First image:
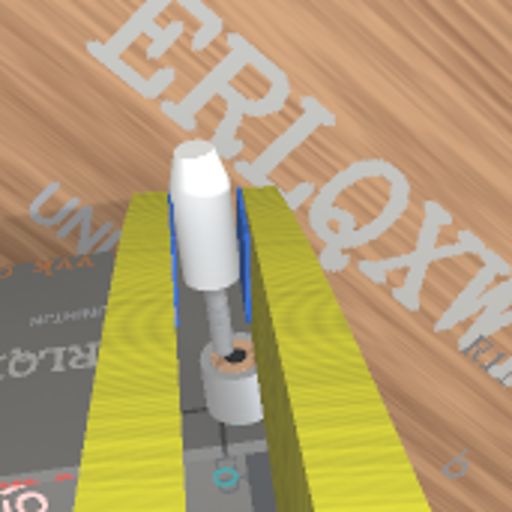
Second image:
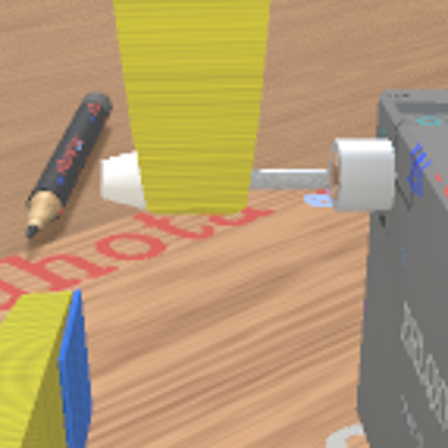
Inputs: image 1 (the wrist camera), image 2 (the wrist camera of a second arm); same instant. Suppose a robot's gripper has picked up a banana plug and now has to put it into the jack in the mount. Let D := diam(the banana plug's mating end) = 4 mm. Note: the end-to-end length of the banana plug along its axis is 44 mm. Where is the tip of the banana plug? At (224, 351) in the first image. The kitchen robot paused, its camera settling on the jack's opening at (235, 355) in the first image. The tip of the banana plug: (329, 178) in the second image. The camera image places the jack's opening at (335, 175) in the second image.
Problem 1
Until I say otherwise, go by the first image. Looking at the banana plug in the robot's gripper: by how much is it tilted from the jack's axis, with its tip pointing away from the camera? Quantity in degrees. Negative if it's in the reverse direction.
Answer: 0
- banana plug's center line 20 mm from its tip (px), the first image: (211, 264)
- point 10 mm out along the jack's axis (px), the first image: (229, 313)
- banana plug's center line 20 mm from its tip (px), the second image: (228, 179)
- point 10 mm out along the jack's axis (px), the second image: (285, 175)
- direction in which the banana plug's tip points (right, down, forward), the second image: [0.98, 0.01, 0.19]
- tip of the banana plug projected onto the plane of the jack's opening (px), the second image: (336, 178)
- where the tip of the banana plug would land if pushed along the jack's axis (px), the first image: (225, 357)

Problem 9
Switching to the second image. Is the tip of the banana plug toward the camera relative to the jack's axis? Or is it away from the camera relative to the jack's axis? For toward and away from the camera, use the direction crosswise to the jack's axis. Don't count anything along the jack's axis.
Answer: toward
